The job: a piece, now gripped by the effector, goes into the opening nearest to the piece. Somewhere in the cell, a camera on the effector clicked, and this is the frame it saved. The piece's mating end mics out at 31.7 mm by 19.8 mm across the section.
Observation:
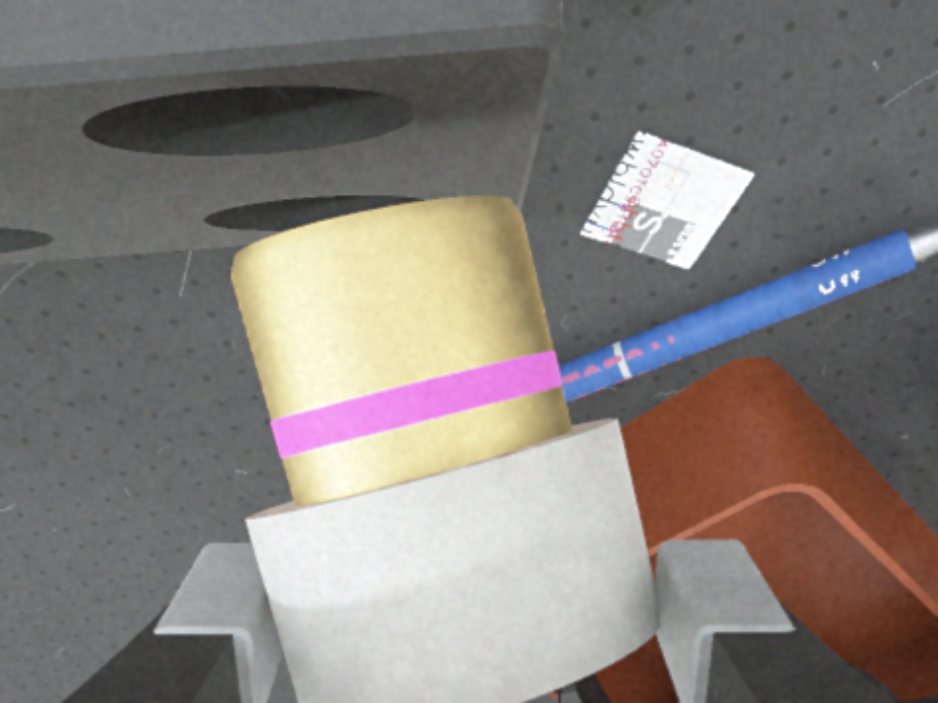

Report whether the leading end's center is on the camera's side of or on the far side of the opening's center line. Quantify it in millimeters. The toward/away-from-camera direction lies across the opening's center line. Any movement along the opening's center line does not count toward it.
Camera's side, 5 mm
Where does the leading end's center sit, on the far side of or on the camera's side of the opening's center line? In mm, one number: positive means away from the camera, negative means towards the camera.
-5
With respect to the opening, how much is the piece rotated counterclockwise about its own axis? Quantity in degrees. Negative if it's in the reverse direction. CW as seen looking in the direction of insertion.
-28
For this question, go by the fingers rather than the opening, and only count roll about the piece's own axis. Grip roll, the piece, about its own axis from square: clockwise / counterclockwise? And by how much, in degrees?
Clockwise, 28°
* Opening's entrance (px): (251, 124)
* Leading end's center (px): (378, 230)
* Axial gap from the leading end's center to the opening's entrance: 12 mm
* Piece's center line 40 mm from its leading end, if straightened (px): (409, 618)
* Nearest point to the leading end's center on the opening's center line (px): (263, 245)
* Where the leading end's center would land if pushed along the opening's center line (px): (369, 105)
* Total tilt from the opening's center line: 10°
